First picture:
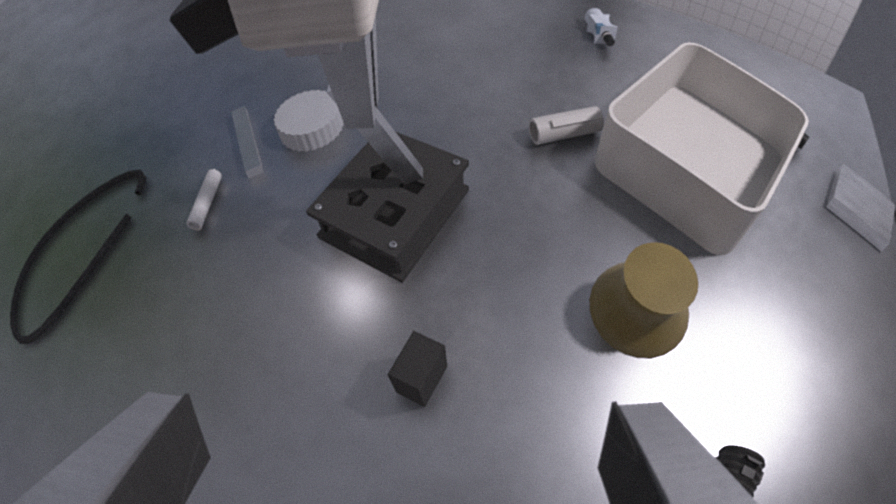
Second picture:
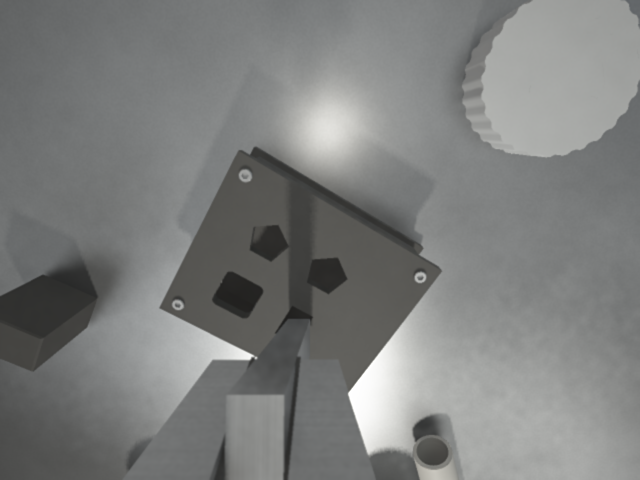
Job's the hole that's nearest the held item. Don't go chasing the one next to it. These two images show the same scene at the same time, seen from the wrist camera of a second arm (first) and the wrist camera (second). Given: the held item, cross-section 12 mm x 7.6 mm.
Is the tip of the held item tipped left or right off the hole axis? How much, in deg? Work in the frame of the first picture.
right, 22.6°
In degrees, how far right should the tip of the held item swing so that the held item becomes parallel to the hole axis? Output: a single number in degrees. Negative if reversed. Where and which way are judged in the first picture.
-22.6
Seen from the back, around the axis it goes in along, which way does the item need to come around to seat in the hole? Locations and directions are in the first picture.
Clockwise
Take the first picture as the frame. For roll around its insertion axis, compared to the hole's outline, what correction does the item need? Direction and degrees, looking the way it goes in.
Clockwise 31.1°
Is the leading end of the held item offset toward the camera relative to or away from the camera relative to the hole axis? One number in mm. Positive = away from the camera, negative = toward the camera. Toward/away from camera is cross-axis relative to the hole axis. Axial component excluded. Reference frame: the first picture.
2.1
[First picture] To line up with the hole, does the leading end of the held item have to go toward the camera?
yes
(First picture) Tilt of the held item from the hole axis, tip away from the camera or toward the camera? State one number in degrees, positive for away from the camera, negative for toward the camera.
-3.9
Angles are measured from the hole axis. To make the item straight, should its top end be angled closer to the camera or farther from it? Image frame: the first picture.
It should be angled closer to the camera.
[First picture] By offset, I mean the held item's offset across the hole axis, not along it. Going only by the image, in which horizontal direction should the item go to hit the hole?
Leftward
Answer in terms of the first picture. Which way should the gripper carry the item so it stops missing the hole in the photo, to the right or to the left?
It should carry it to the left.
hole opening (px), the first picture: (411, 185)
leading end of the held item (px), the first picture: (413, 176)
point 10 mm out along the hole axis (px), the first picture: (410, 173)
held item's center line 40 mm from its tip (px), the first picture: (376, 130)
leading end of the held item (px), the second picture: (299, 336)
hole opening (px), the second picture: (293, 325)
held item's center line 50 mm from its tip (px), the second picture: (280, 381)
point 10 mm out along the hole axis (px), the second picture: (290, 341)
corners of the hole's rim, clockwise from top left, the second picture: (292, 305), (313, 316), (295, 344), (274, 333)
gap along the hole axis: 5.1 mm
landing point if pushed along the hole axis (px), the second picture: (300, 328)
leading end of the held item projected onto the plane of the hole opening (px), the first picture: (414, 182)
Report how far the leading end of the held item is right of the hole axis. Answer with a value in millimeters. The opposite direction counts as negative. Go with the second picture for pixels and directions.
2.5
